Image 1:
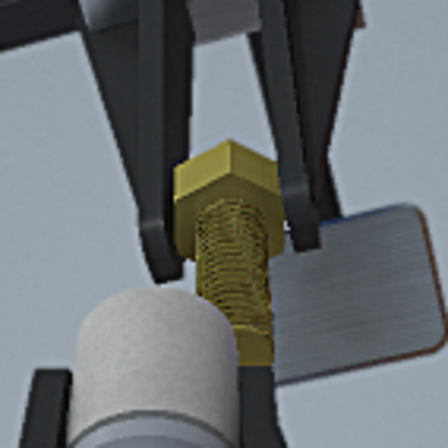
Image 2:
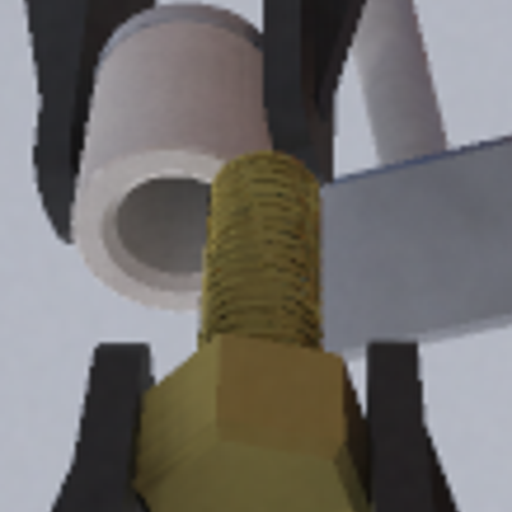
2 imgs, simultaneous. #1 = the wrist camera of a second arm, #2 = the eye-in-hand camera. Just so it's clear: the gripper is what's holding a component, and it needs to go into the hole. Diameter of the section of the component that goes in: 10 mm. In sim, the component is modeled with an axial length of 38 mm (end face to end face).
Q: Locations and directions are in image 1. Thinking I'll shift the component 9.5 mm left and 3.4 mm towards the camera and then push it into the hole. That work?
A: Yes. It's already straight, so go ahead.
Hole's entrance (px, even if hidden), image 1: [157, 347]
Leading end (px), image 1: [235, 357]
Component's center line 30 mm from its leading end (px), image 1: [229, 219]
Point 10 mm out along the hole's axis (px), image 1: [159, 296]
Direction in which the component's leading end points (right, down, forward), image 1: [0.00, 0.68, -0.73]
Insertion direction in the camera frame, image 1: [0.00, 0.68, -0.73]
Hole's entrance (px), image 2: [177, 234]
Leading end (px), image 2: [265, 194]
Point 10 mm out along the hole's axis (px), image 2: [170, 306]
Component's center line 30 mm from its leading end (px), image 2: [257, 438]
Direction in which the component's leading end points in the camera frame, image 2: [0.00, -0.69, 0.72]
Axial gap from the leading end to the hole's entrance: 2.0 mm
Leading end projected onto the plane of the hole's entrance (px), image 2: [265, 180]
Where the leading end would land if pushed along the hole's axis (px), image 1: [235, 368]
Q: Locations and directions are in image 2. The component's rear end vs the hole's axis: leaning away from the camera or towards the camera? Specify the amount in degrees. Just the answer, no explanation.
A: 0°
